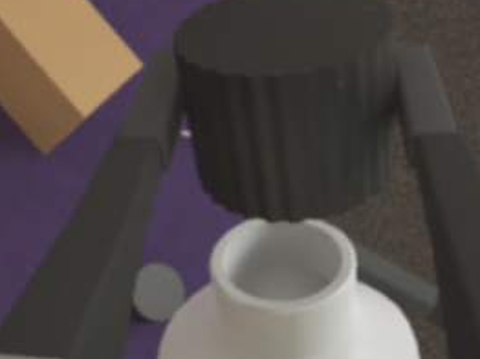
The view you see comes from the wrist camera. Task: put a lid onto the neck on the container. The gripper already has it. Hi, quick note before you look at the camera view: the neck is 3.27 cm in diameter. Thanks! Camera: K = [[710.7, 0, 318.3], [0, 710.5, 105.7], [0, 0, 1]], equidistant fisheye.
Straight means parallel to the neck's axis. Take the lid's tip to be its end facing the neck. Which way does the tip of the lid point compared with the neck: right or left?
Right
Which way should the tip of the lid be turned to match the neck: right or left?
Left
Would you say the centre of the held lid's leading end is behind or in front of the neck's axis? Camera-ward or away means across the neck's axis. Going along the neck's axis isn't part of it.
in front
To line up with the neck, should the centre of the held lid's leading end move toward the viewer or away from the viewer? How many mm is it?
away, 3 mm
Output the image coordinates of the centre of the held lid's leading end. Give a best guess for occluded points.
[297, 159]
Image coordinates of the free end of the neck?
[282, 258]
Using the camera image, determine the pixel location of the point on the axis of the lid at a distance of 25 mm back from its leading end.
[284, 44]
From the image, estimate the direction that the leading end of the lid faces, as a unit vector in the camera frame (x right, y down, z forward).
[0.07, 0.86, 0.51]
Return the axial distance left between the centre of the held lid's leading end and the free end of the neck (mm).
29 mm
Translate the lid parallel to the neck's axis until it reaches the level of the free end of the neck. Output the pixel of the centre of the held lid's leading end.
[299, 265]
